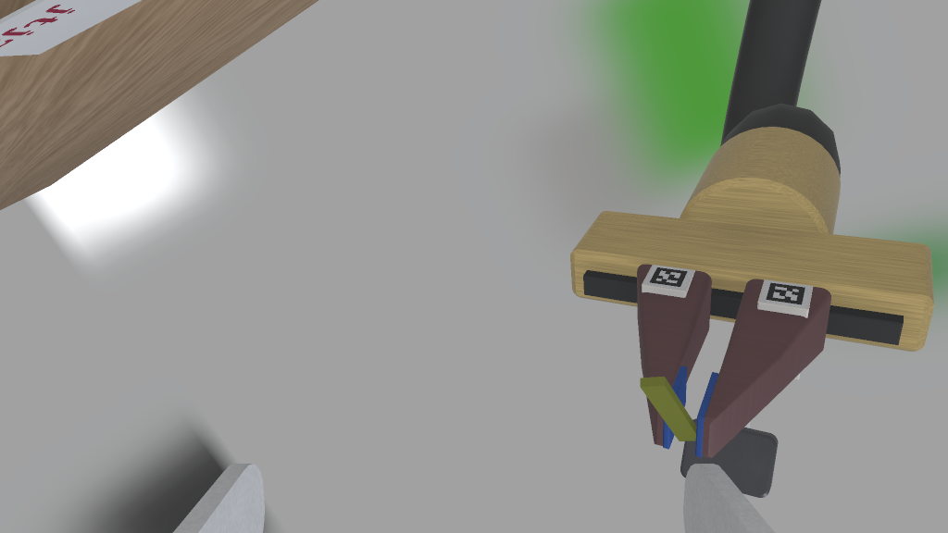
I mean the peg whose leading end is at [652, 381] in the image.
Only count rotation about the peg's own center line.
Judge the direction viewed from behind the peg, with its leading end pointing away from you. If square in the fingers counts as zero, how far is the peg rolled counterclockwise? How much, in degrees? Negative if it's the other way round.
-13
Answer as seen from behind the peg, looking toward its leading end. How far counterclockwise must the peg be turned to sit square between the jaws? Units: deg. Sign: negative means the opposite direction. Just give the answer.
13
